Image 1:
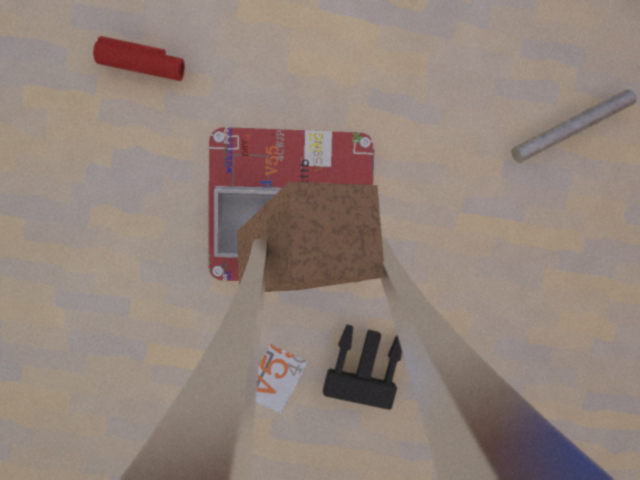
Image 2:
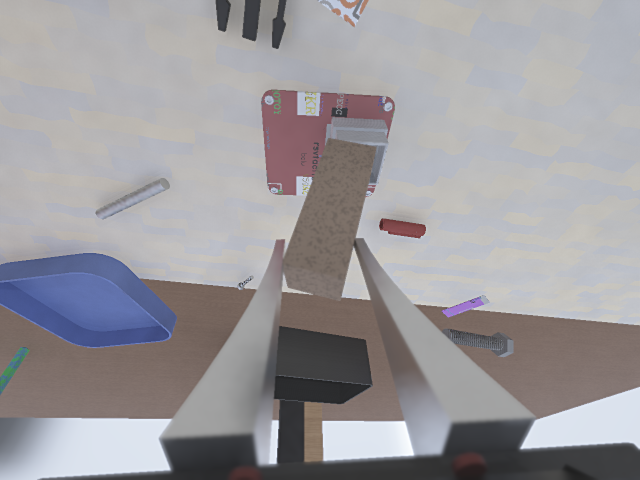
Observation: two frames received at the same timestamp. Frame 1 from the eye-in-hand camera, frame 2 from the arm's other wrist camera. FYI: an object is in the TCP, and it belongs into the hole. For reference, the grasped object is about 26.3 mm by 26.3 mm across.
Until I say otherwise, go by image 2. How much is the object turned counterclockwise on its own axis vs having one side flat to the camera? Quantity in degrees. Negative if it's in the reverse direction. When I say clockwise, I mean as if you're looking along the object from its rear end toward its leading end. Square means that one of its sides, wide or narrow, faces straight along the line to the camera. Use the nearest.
7

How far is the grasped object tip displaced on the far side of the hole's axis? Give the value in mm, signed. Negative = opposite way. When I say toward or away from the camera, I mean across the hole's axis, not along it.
-17.7

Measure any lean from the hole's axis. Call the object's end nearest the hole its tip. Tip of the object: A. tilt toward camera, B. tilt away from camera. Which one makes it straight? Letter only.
B

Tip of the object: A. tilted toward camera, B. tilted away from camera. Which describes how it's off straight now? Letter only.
A

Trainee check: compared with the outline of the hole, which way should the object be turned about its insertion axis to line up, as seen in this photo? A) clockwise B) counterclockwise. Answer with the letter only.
A

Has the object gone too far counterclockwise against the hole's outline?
Yes
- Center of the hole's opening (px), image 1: (248,223)
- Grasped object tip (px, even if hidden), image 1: (268,261)
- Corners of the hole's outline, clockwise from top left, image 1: (218,192), (279,194), (278,254), (217,253)
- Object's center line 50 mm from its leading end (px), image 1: (305,245)
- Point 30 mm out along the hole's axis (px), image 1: (241,227)
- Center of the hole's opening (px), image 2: (359,164)
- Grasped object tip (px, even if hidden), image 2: (350,160)
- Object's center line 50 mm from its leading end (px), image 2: (328,231)
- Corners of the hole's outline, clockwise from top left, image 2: (340,143), (385,145), (376,183), (335,182)
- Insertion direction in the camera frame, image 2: [-0.04, -0.73, 0.68]
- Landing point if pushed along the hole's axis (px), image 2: (346,142)
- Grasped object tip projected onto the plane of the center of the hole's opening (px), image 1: (270,255)
